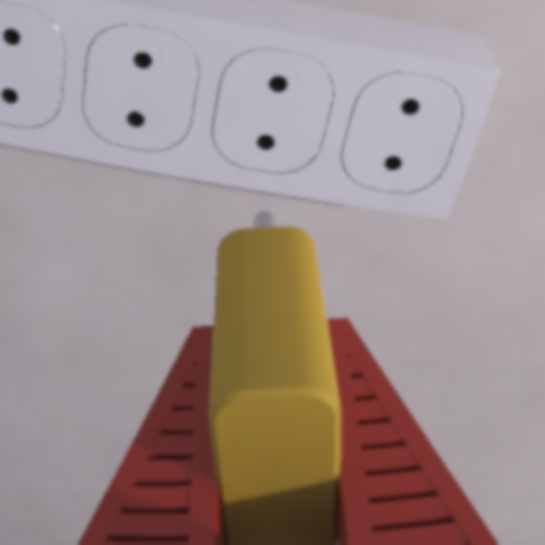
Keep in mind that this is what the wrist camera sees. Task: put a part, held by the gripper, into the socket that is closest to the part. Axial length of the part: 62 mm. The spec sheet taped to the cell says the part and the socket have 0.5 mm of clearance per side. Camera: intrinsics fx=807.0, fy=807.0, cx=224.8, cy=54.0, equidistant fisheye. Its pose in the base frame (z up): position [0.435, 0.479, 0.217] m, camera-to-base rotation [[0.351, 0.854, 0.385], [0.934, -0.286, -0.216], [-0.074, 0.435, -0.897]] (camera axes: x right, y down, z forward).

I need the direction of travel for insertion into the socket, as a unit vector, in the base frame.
[0.00, 0.00, -1.00]
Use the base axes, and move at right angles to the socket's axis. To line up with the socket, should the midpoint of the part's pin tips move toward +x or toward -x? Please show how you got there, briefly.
Move to the right ≈ -0.5 mm, along [0.36, 0.93, 0.00]
Move further from the camera ≈ 4.7 mm, along [0.93, -0.36, 0.00]
x: -0.5 × 0.36 + 4.7 × 0.93 = 4.2 mm
Final answer: +x
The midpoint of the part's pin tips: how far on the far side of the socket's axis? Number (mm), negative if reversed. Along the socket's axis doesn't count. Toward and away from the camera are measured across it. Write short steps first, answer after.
Tip at (266, 260), socket at (271, 113)
Gap along the axis ≈ 67.8 mm
Pushed straight in, it lands at (274, 99)
Its miss has a component of 14.9 px nearer to the camera
Scale that way ≈ 3.16 px/mm
Offset = 14.9 / 3.16 = 4.7 mm
Final answer: -4.7
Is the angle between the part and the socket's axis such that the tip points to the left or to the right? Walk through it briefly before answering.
Tip at (266, 260)
50 mm back along its center line: (275, 433)
If it were straight, that would be at (255, 460)
The difference has a component of 18.4 px to the right
At about 6.51 px/mm, that's 18.4 / 6.51 = 2.8 mm
Its back end leans asin(2.8 / 50) = 3° that way, so its tip points to the left
Final answer: left
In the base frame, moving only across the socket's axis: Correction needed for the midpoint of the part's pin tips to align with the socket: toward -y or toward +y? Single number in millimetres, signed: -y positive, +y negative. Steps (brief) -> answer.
Move to the right ≈ -0.5 mm, along [0.36, 0.93, 0.00]
Move further from the camera ≈ 4.7 mm, along [0.93, -0.36, 0.00]
y: -0.5 × 0.93 + 4.7 × -0.36 = -2.2 mm
Final answer: 2.2
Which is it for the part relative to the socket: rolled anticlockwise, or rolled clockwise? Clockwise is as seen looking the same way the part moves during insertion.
anticlockwise
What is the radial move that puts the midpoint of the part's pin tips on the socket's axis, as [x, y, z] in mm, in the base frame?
[4.2, -2.1, 0.0]
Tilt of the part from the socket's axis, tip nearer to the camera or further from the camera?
further
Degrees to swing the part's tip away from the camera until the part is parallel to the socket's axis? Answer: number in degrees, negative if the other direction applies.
-8
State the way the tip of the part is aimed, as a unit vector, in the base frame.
[0.11, -0.10, -0.99]
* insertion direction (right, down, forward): [0.07, -0.43, 0.90]
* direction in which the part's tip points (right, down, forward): [0.02, -0.31, 0.95]
